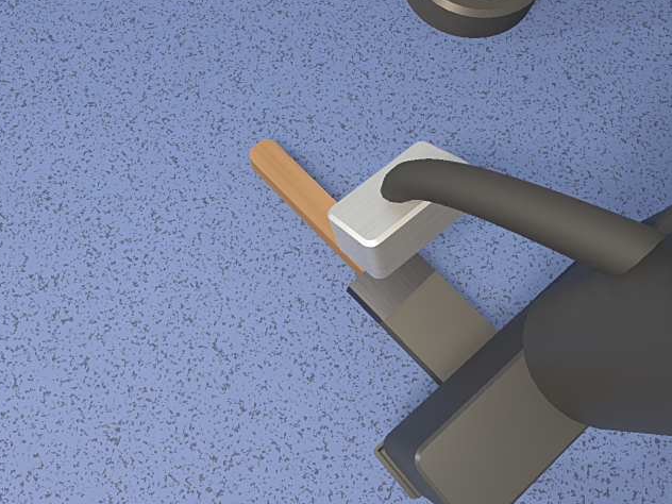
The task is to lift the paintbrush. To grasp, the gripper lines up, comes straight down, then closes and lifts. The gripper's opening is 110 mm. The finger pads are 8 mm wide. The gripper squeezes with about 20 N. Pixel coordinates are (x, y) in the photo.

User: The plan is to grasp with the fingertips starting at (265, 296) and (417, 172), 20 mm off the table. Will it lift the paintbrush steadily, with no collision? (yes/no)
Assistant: no
